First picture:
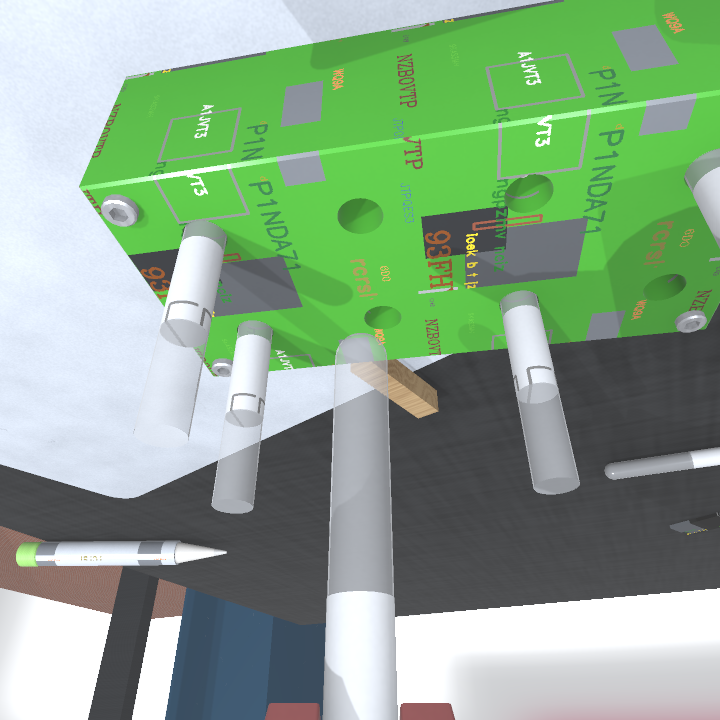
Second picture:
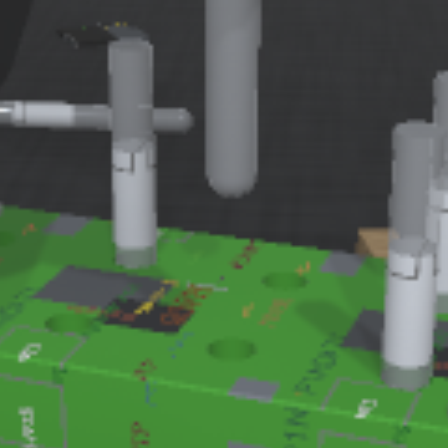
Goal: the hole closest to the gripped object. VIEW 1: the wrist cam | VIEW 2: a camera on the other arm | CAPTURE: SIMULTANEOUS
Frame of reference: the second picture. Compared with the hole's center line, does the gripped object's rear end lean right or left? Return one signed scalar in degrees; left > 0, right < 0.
0
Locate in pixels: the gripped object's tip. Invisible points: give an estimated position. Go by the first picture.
(361, 338)
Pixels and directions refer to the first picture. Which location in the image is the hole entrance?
(360, 216)
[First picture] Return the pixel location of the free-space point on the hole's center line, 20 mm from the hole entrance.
(360, 295)
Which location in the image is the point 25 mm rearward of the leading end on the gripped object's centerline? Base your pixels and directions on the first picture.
(360, 482)
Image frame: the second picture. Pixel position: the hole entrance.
(231, 349)
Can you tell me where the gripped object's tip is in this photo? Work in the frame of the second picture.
(231, 195)
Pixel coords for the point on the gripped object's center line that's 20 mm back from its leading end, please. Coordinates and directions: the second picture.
(232, 79)
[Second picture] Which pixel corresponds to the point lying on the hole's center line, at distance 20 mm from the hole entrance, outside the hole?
(231, 245)
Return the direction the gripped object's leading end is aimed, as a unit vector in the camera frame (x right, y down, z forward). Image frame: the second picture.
[-0.01, 0.91, 0.42]
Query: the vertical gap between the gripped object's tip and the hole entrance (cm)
2.91
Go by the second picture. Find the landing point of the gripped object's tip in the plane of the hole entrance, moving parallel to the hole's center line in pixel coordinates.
(231, 348)
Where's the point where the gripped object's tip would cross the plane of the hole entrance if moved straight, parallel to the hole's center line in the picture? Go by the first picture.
(361, 217)
